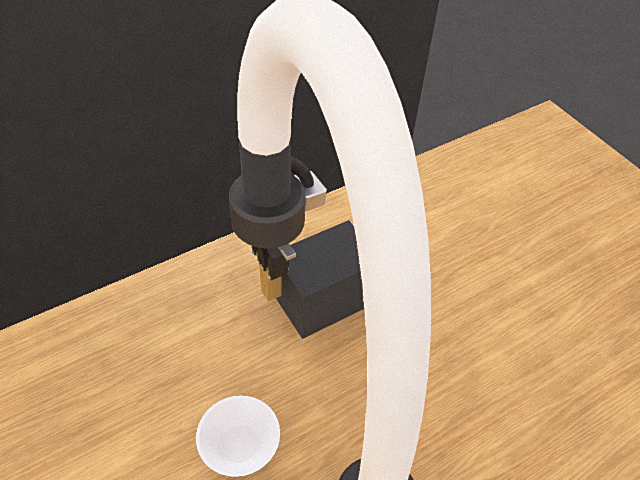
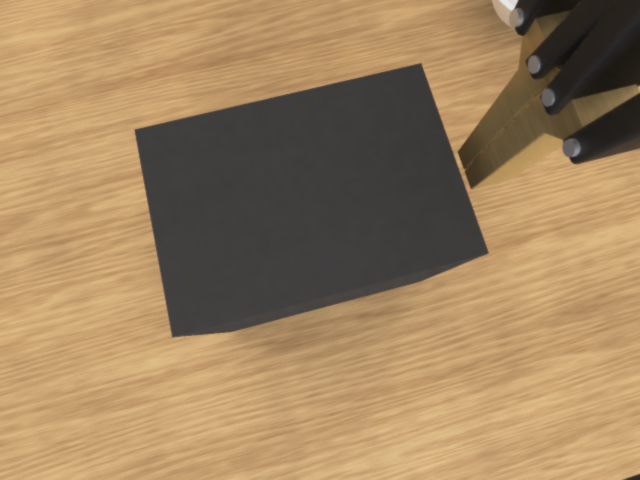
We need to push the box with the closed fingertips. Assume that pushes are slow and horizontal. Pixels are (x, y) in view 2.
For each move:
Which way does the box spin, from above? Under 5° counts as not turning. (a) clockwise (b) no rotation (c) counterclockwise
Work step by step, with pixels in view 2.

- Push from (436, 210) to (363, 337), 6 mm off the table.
Center of mass: (308, 222)
Looking along the push, its line passes 53 mm left of the center of mass.
Pushing on the left turns it clockwise.
Answer: a
